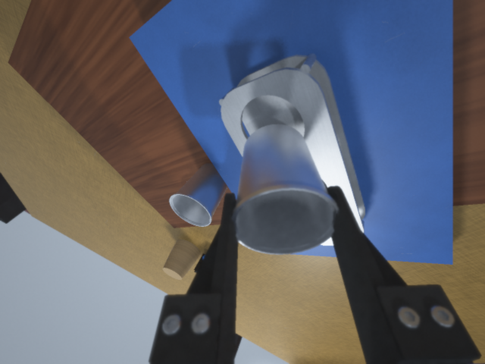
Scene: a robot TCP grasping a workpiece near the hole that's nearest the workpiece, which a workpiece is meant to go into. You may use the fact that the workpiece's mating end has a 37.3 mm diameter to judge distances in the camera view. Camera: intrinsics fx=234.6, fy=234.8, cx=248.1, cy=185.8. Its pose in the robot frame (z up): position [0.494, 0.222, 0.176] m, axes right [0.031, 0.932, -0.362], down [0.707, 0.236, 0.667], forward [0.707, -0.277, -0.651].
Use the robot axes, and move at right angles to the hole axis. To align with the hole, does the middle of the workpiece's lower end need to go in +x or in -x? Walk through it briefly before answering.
Move right ≈ -9.0 mm, along [0.37, 0.93, 0.00]
Move away from the camera ≈ -3.8 mm, along [0.93, -0.37, 0.00]
x: -9.0 × 0.37 + -3.8 × 0.93 = -6.9 mm
So: -x
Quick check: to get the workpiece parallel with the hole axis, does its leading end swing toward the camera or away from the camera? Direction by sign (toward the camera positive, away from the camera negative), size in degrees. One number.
9
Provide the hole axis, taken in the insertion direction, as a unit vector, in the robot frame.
[0.00, 0.00, -1.00]
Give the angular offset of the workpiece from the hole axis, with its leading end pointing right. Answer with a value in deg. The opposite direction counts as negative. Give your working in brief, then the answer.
Leading end at (274, 152)
50 mm back along its center line: (283, 219)
If it were straight, that would be at (242, 214)
The difference has a component of 36.6 px right
At about 2.22 px/mm, that's 36.6 / 2.22 = 16.5 mm
Its rear end leans asin(16.5 / 50) = 19° that way, so its leading end points left
So: -19
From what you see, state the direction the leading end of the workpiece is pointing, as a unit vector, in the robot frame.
[0.01, -0.36, -0.93]
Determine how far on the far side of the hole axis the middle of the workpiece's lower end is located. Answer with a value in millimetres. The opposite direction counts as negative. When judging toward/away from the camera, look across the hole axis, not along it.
3.8
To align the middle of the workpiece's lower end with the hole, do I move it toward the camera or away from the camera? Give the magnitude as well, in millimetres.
toward, 3.8 mm
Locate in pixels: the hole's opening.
(271, 128)
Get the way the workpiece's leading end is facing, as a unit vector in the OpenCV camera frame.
[0.00, -0.70, 0.72]
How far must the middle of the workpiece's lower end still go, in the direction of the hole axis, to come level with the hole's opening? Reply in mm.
14.3 mm
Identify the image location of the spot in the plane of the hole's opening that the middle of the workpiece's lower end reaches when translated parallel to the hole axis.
(281, 139)
